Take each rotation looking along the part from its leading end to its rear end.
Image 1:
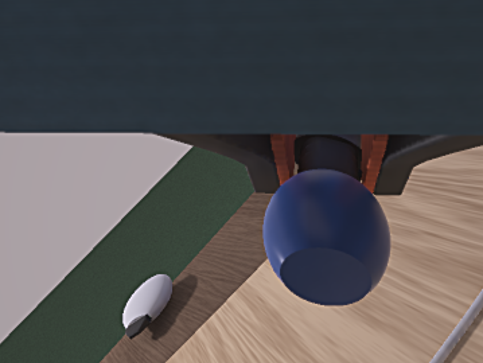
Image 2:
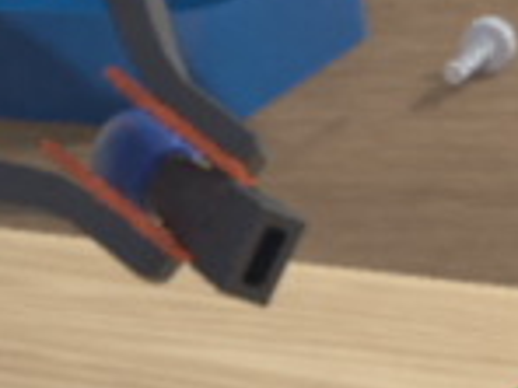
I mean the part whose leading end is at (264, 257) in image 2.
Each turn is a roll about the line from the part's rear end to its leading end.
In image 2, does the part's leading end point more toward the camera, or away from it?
Toward

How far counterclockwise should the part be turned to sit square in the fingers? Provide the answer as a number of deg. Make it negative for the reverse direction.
-16
